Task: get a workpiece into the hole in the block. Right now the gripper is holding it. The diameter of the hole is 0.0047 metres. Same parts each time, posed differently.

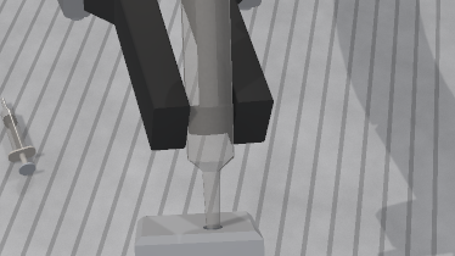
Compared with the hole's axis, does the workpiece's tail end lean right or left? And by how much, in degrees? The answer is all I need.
right, 0.3°
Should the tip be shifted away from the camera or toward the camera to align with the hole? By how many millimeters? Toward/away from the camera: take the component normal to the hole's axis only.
0 mm
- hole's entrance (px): (212, 227)
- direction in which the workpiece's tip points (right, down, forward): [0.06, 0.98, 0.20]
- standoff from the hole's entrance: 0 mm

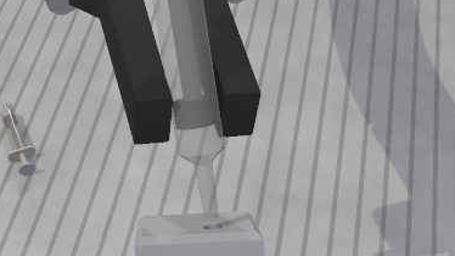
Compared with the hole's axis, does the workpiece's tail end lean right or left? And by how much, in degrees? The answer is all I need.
left, 6.2°
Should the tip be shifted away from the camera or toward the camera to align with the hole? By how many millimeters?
0 mm
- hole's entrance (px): (212, 227)
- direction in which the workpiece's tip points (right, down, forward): [0.18, 0.95, 0.24]
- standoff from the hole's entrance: 2 mm

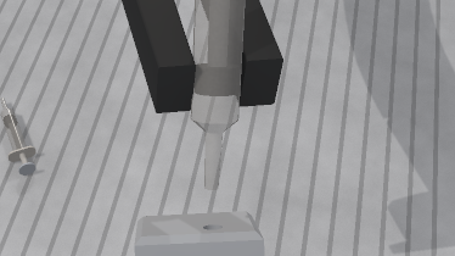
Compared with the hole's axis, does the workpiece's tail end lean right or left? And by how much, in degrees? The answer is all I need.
right, 4.7°
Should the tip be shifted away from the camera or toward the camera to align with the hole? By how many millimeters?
0 mm
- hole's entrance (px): (212, 227)
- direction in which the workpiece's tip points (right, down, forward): [0.00, 0.96, 0.29]
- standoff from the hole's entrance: 10 mm

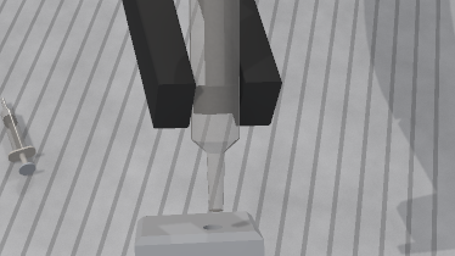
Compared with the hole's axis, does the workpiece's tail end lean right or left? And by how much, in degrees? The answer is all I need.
right, 1.6°
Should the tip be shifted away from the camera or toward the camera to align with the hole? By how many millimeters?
away, 4 mm
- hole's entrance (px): (212, 227)
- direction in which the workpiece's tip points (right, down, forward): [0.04, 0.98, 0.17]
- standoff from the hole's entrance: 5 mm

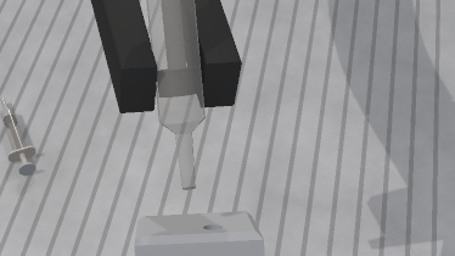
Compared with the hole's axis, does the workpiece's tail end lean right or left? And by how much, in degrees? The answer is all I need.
left, 2.8°
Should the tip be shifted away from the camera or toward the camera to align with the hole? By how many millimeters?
toward, 3 mm
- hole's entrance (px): (212, 227)
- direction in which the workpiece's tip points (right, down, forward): [0.12, 0.97, 0.20]
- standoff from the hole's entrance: 9 mm

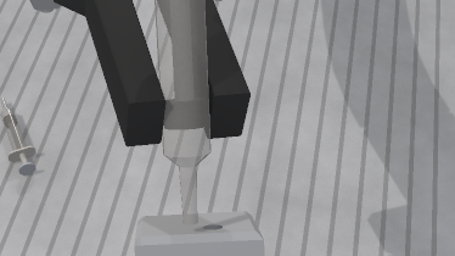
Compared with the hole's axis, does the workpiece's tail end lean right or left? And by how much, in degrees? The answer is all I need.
0.0°
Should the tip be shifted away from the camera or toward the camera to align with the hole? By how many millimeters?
away, 4 mm
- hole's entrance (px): (212, 227)
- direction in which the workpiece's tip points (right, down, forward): [0.07, 0.98, 0.21]
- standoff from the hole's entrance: 2 mm

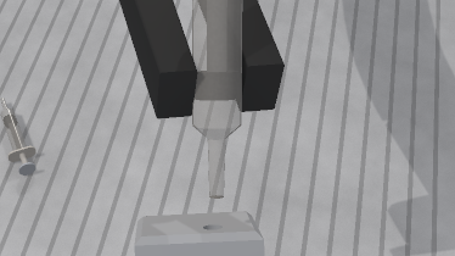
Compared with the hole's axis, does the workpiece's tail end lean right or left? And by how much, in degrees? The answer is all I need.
right, 2.4°
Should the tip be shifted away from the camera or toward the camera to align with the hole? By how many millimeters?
away, 4 mm
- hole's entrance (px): (212, 227)
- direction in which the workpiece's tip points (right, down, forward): [0.03, 0.98, 0.21]
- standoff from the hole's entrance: 8 mm

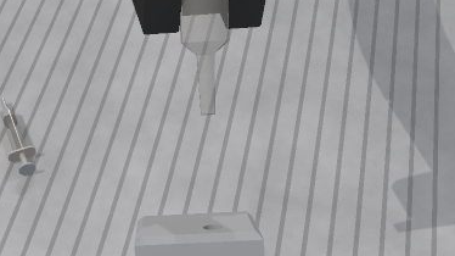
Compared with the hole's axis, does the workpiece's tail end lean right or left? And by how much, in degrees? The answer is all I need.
0.0°
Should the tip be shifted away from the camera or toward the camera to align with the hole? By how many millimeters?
0 mm
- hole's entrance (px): (212, 227)
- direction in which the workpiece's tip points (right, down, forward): [0.07, 0.98, 0.20]
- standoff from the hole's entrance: 27 mm
